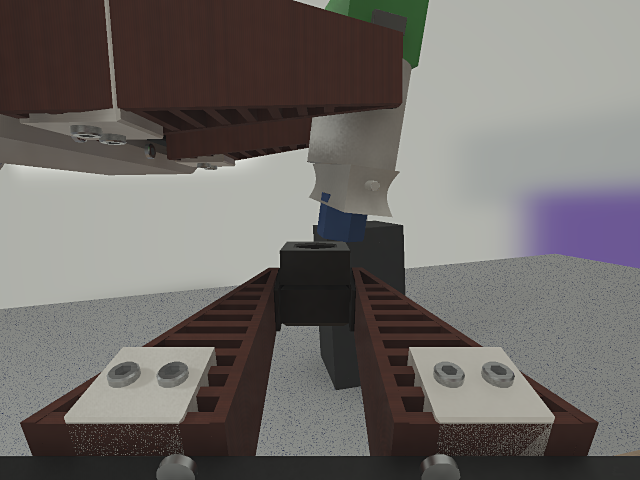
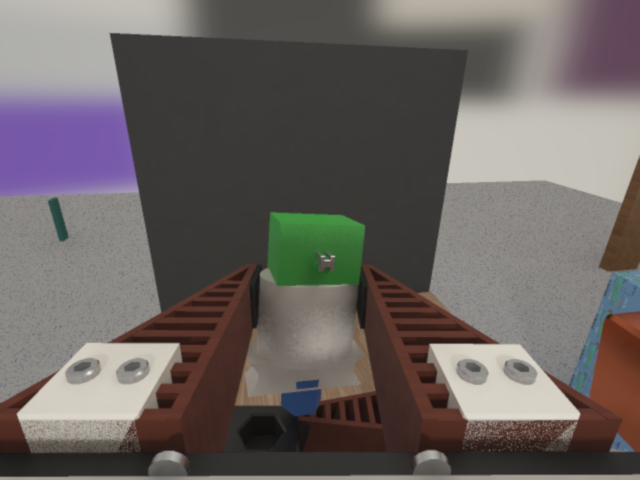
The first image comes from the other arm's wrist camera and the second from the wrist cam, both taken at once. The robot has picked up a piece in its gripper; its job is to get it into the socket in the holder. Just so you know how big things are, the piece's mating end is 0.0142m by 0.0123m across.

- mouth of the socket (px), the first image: [315, 245]
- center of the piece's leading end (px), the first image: [339, 237]
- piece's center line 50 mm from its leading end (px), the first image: [364, 56]
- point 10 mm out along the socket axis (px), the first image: [315, 215]
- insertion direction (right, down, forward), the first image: [0.00, 0.99, 0.12]
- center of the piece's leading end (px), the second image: [300, 403]
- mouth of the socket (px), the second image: [261, 430]
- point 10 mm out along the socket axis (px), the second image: [260, 406]
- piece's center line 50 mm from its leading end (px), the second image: [311, 263]
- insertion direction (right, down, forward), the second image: [-0.01, 0.94, 0.33]
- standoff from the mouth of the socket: 4.1 mm
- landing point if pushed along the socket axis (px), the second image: [301, 412]
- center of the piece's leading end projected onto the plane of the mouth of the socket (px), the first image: [339, 251]

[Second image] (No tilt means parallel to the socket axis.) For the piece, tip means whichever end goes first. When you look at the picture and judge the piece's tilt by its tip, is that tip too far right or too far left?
The tip is too far left.

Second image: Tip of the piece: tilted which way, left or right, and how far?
5° to the left

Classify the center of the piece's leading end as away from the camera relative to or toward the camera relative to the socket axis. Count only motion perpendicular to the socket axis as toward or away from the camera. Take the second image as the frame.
away

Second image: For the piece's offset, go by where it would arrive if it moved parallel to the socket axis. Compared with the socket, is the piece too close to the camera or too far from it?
Too far

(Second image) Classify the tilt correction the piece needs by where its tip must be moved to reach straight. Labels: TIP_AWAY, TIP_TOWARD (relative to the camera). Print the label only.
TIP_AWAY

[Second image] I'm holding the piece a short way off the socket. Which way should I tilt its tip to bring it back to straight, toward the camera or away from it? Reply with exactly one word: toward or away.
away

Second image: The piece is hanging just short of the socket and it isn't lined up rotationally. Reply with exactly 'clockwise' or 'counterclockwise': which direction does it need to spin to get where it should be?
clockwise

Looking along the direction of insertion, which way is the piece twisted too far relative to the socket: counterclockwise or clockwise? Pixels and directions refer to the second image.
counterclockwise

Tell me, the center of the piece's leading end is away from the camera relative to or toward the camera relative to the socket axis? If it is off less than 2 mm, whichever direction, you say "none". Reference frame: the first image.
toward

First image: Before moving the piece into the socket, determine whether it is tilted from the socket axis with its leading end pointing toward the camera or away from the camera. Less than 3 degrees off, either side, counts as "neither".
away

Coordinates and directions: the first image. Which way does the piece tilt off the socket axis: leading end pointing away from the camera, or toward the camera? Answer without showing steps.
away
